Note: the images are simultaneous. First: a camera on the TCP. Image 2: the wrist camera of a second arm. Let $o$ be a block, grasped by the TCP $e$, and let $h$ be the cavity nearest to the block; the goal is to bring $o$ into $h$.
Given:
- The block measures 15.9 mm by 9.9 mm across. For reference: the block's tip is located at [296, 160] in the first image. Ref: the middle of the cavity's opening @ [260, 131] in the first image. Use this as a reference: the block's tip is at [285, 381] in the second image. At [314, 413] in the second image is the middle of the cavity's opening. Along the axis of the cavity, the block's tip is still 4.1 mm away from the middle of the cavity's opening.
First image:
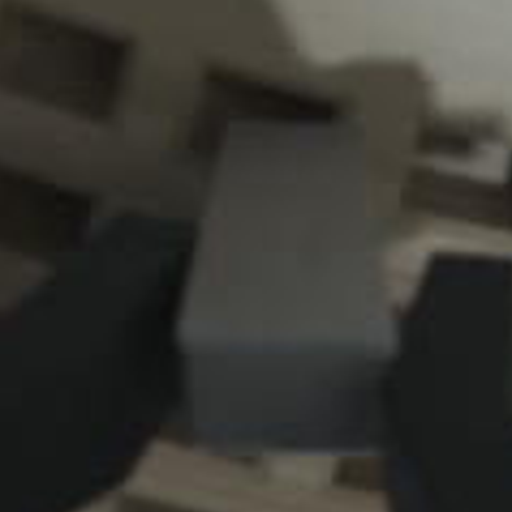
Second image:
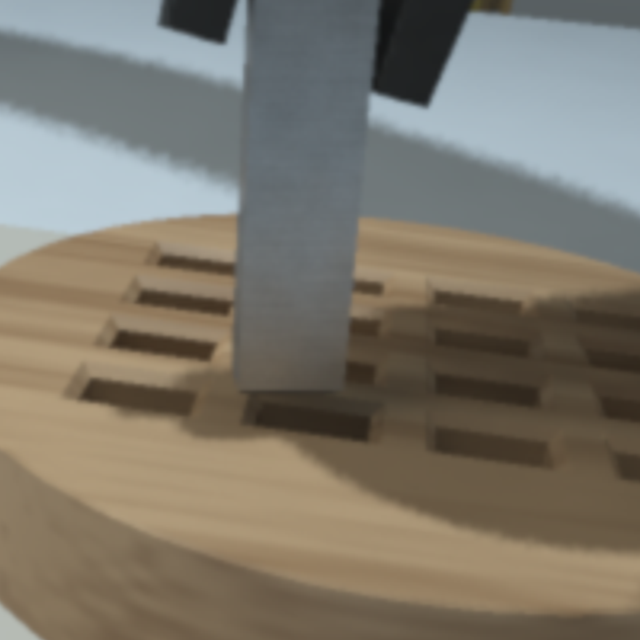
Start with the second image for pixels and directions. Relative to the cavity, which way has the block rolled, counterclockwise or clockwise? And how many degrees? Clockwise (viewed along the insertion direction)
counterclockwise, 13°

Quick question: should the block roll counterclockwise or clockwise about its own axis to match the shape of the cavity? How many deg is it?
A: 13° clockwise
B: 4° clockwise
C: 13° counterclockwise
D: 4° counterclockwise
A

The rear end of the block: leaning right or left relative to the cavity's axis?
left

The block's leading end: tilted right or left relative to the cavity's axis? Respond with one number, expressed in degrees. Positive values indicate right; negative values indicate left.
+3

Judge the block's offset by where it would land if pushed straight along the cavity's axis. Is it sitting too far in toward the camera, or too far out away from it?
Too far out away from it

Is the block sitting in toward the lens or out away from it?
out
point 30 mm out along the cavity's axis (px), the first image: [232, 207]
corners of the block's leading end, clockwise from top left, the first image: [236, 124], [356, 129], [356, 195], [237, 190]
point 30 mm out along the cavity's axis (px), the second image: [341, 221]
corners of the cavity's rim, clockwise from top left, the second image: [262, 390], [373, 406], [370, 437], [253, 420]
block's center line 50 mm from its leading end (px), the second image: [308, 37]
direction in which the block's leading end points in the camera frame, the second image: [-0.03, 0.86, 0.50]
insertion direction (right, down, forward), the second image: [-0.08, 0.87, 0.49]
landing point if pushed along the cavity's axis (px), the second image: [282, 405]
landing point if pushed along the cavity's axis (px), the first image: [298, 151]

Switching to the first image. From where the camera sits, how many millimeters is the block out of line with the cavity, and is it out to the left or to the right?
5.1 mm, to the right

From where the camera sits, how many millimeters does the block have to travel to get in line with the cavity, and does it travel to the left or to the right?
5.1 mm, to the left

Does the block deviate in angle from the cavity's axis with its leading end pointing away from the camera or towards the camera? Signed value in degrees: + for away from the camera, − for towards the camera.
+1
